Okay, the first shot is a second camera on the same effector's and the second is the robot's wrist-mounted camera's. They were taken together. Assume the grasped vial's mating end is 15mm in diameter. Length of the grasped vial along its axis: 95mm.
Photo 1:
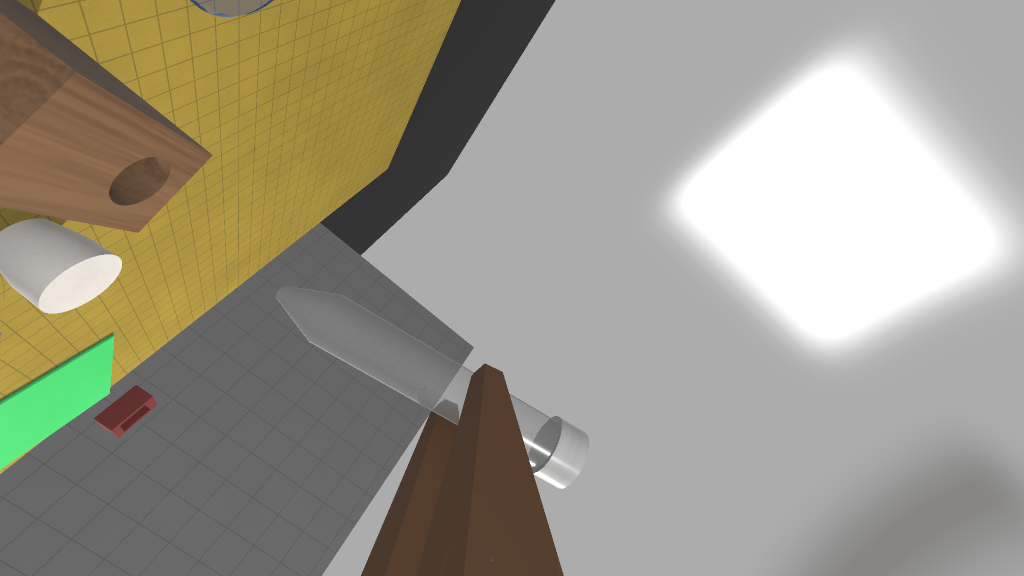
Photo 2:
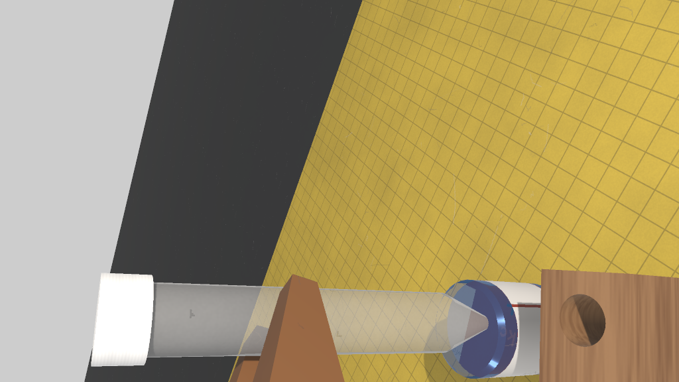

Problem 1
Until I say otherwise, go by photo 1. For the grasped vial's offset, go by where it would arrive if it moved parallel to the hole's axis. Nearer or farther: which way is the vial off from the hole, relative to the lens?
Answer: Nearer
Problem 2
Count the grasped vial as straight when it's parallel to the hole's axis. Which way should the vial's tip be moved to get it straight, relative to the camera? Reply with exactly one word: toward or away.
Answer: toward
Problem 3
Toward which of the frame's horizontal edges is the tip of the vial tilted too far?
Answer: Toward the bottom edge
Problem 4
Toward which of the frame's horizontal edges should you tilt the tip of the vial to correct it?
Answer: Toward the top edge
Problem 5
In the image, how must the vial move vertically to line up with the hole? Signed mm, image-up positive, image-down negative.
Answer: +0.7 mm
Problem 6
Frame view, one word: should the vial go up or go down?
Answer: up
